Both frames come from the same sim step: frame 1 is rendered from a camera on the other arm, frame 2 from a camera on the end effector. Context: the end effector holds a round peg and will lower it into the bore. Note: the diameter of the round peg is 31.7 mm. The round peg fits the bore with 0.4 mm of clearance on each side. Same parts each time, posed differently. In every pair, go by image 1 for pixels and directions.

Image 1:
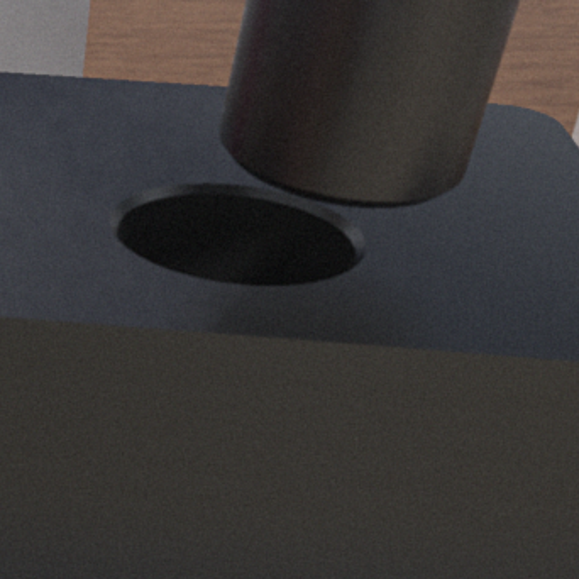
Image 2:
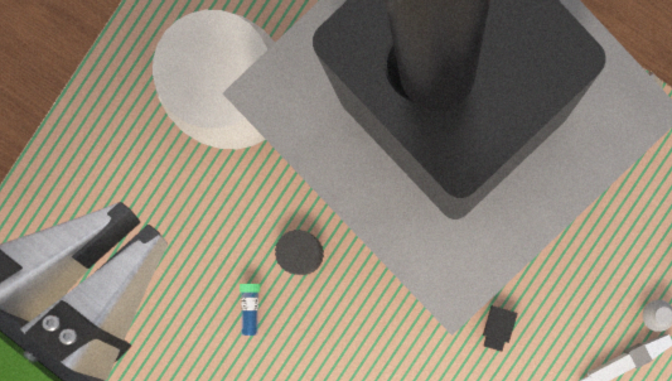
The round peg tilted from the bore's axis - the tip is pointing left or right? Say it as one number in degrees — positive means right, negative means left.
-3
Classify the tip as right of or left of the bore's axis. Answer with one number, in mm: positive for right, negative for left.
+11
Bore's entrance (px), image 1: (236, 231)

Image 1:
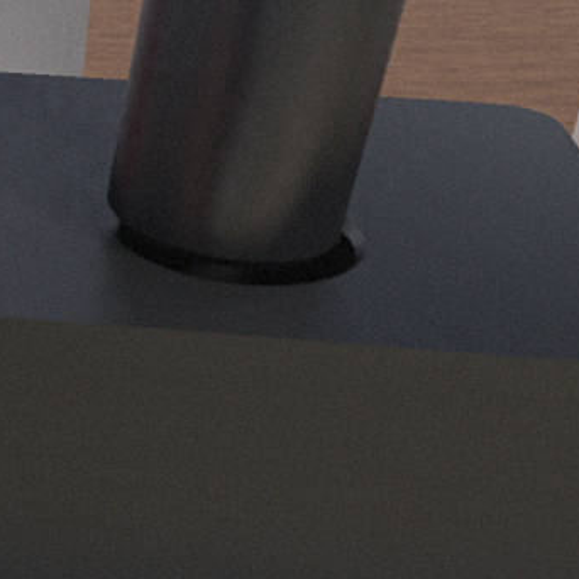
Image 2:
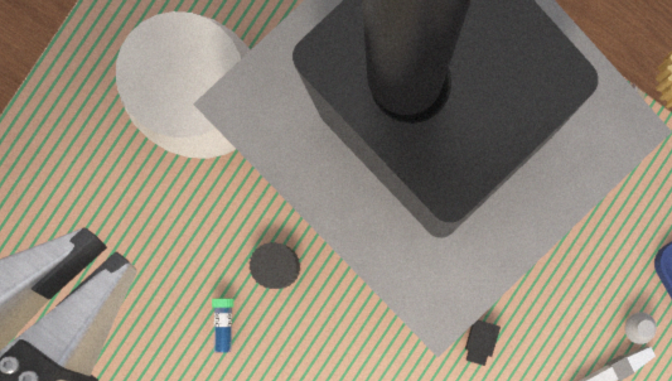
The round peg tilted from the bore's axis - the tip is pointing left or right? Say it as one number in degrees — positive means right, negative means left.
-3
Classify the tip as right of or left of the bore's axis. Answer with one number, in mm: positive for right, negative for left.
-2
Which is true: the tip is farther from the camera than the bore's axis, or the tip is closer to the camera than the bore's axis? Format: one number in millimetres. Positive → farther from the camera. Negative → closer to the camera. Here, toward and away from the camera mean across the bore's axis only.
-1
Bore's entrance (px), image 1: (236, 231)

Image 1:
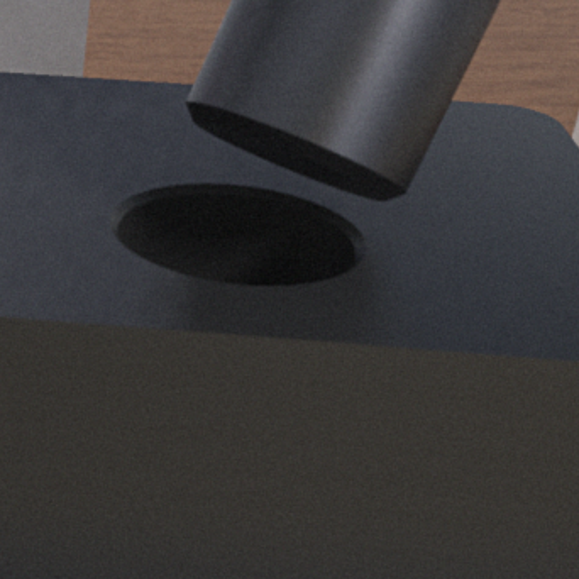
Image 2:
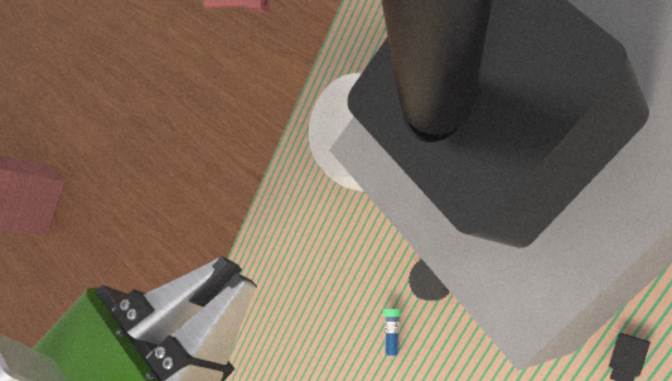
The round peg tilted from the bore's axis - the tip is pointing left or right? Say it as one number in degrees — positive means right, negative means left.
-15
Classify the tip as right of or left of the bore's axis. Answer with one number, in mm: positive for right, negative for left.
+5
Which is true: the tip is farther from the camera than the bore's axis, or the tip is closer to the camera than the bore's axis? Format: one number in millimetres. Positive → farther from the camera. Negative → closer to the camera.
+3
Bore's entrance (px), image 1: (236, 231)

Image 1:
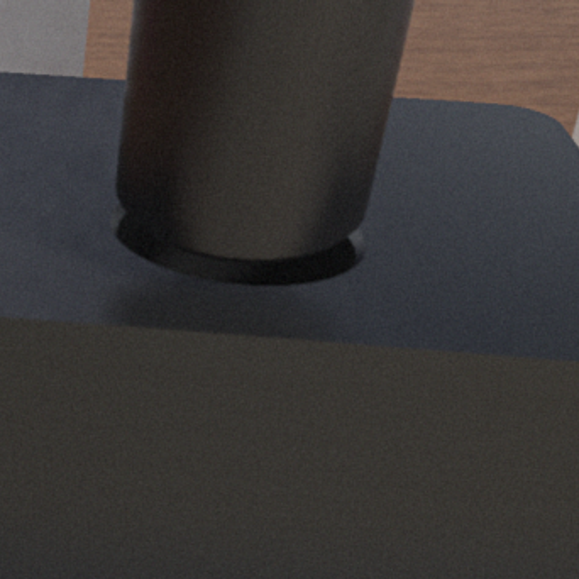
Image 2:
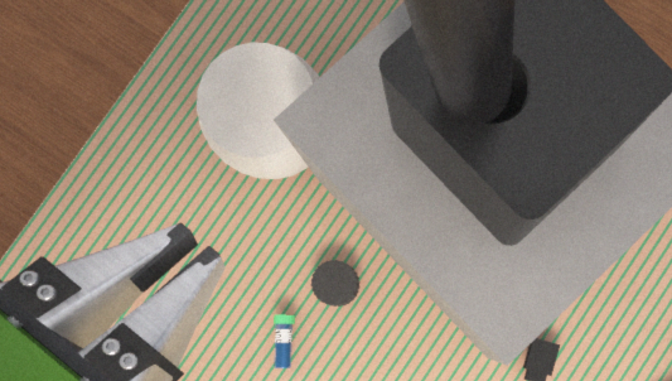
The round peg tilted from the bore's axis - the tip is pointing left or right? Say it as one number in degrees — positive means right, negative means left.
0
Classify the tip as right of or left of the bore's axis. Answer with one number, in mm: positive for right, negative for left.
0
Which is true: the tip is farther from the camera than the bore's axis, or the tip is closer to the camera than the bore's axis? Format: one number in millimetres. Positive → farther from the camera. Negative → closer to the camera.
-10
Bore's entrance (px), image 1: (236, 231)

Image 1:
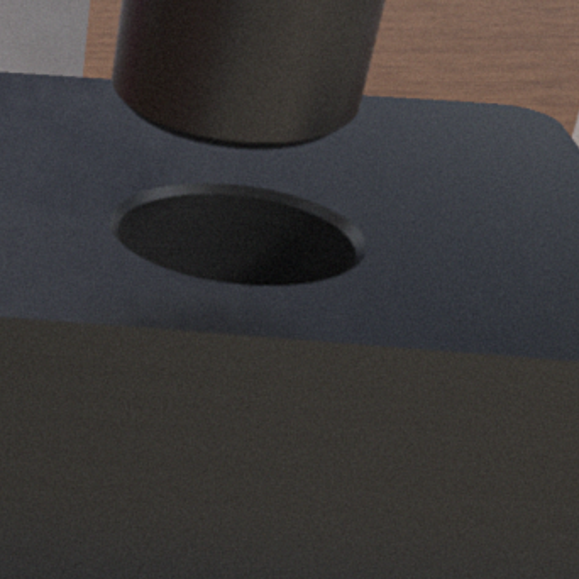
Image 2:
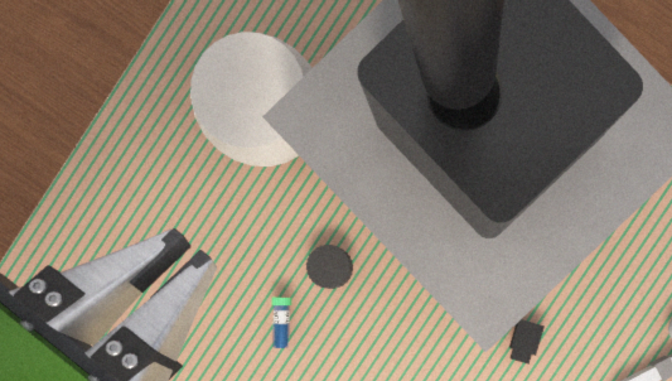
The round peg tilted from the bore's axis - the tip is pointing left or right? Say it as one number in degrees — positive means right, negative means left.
-1
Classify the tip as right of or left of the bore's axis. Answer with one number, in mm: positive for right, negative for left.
-3
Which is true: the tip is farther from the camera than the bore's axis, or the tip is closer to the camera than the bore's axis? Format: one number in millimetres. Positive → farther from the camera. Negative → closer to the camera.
-2
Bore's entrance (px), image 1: (236, 231)

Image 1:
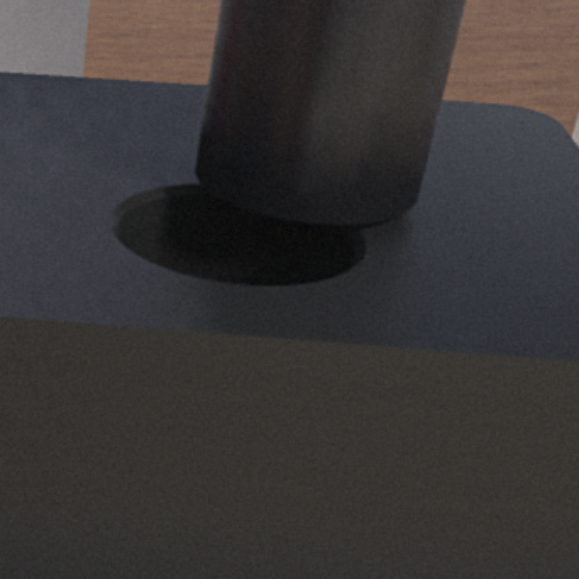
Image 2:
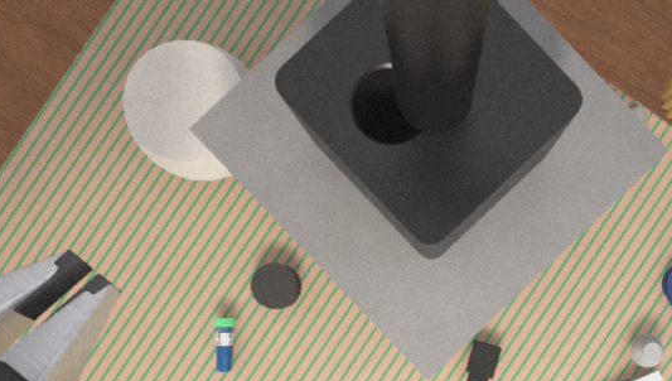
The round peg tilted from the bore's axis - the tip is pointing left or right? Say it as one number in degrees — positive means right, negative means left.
0
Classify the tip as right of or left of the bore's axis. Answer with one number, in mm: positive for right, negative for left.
+8
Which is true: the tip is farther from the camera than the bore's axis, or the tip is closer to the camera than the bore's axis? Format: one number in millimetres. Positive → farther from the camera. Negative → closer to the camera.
+17
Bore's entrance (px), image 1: (236, 231)
